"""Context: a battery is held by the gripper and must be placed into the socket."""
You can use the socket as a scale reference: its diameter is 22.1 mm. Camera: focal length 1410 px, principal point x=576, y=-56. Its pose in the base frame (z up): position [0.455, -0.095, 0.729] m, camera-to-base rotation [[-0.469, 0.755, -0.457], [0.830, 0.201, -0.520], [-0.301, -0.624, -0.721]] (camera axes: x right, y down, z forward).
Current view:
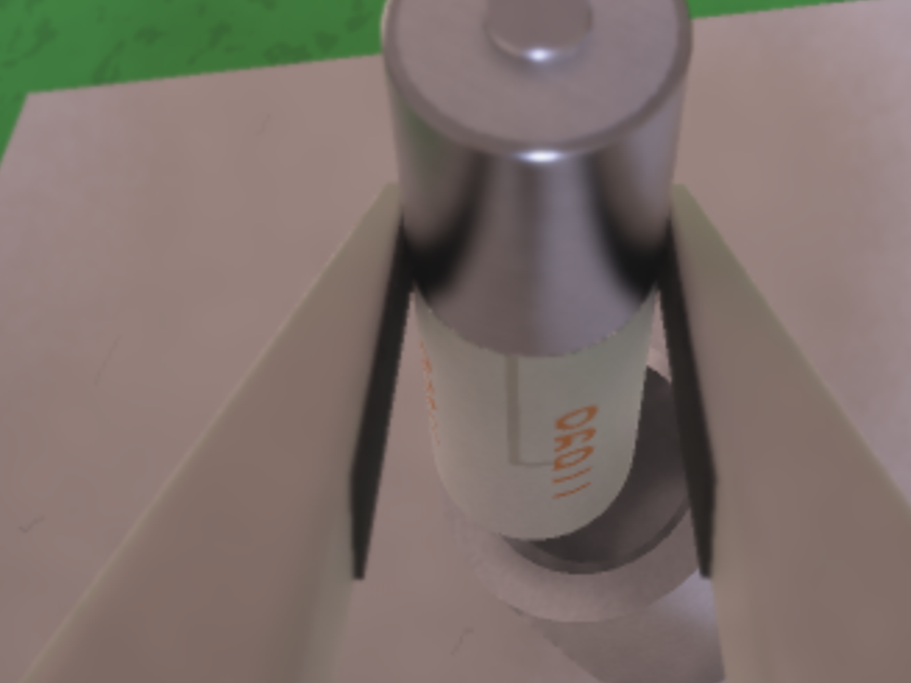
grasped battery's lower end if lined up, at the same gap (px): x=575, y=430
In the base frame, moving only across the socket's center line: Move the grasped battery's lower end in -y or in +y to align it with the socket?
+y
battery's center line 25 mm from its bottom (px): x=535, y=328
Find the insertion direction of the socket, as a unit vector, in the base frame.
[0.00, 0.00, -1.00]
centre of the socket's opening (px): x=590, y=449
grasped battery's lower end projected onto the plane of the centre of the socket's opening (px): x=549, y=455
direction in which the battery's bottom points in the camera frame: [-0.03, 0.66, 0.75]
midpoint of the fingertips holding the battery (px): x=535, y=213
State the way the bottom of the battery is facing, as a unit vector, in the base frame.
[0.17, -0.28, -0.95]
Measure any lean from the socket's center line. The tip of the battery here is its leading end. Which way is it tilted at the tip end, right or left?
left
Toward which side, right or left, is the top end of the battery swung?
right
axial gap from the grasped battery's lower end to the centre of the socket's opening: 5.2 mm
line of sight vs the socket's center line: 27°
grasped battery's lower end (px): x=534, y=437
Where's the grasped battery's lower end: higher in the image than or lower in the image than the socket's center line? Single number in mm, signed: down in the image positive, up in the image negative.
0.2
